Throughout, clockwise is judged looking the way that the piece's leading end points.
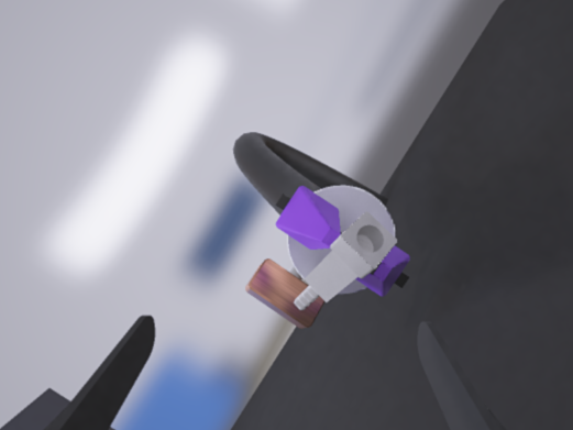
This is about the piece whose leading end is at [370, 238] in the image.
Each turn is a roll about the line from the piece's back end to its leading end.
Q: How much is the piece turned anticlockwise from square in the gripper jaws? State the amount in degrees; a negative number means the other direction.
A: 16
